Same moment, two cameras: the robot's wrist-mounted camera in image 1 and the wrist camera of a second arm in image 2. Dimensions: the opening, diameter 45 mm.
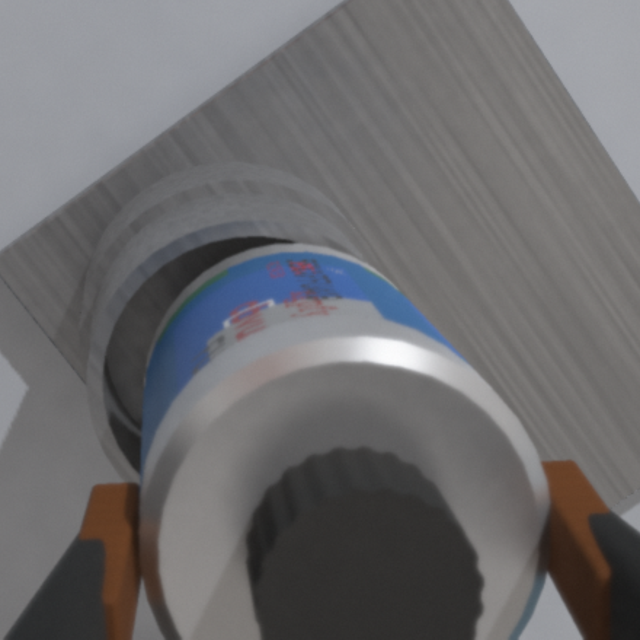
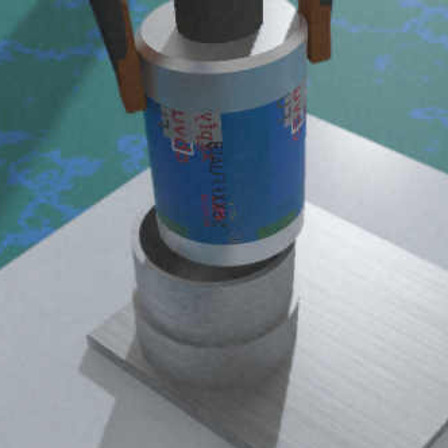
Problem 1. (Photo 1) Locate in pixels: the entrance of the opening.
[251, 381]

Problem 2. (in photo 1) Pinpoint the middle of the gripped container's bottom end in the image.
[288, 383]

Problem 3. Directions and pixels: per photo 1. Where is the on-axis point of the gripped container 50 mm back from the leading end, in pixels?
[334, 505]

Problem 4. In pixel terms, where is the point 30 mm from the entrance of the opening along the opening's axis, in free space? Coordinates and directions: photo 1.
[273, 456]

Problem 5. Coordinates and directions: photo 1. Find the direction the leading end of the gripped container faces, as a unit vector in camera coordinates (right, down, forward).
[-0.06, -0.15, 0.99]

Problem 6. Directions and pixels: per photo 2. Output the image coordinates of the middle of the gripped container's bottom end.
[231, 224]

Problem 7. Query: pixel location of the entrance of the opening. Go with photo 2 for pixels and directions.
[213, 230]

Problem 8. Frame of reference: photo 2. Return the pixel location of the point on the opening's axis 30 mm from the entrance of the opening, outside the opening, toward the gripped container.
[209, 146]

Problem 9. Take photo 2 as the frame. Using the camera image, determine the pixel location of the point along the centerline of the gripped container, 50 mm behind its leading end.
[222, 68]

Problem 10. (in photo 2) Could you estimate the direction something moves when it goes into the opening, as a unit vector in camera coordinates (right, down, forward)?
[0.06, 0.66, 0.75]

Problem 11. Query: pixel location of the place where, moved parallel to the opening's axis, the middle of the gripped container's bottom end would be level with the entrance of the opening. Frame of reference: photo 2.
[231, 227]

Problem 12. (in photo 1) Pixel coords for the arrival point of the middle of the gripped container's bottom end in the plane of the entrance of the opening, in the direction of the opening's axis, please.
[287, 381]

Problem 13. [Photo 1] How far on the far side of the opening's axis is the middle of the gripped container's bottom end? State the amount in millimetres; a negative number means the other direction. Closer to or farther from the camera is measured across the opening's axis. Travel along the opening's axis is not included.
2

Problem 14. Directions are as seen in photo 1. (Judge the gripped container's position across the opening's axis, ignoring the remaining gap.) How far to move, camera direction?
2 mm toward the camera.

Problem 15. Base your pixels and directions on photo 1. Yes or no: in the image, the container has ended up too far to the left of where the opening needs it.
No

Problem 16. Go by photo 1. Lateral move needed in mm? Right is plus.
-5 mm

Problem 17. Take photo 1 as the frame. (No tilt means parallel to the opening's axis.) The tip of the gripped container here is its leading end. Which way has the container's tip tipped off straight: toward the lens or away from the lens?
Away from the lens, by 3°.

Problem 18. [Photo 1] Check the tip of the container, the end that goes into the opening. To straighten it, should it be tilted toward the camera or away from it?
Toward the camera

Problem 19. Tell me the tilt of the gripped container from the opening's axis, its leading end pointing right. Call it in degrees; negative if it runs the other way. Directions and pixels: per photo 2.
2
